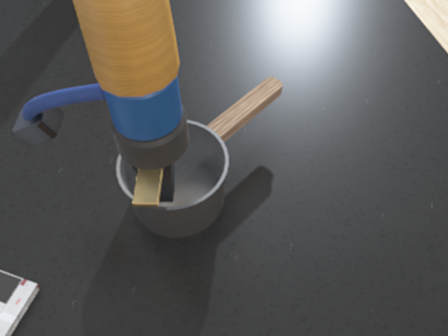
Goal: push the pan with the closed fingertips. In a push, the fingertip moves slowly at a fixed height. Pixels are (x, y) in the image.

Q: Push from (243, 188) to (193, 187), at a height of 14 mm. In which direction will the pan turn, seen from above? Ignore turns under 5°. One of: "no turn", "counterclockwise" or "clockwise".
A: no turn
